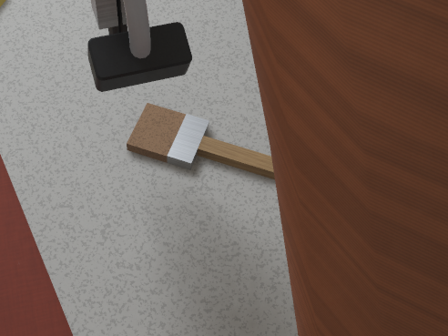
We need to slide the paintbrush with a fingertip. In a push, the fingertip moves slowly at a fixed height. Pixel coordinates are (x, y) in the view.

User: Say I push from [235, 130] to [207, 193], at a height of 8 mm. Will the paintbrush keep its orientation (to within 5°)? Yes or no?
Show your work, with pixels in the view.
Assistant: In the view, it goes mostly down.
The center of mass is at [202, 146].
The push's line passes right of the center of mass.
Pushing down, right of the center of mass, turns it clockwise.
Answer: No
